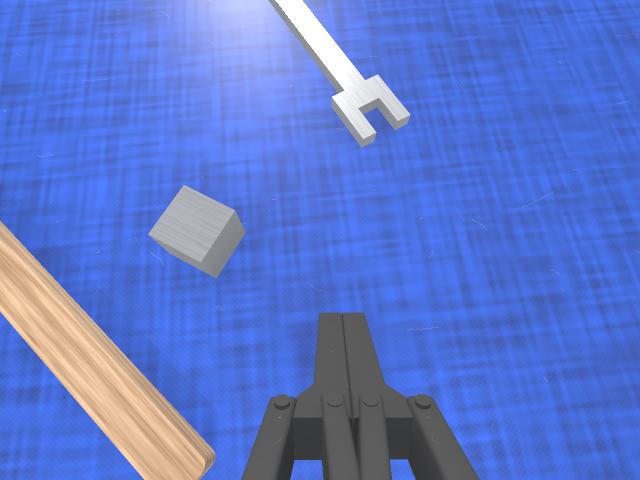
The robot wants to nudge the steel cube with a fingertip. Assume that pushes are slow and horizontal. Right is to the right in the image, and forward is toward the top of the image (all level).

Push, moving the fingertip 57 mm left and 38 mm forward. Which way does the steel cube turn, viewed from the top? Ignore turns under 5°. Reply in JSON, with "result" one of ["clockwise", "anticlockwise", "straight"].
{"result": "straight"}

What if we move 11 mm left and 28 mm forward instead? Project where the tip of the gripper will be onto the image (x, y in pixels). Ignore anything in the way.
(314, 265)

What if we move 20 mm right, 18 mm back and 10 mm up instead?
(396, 375)
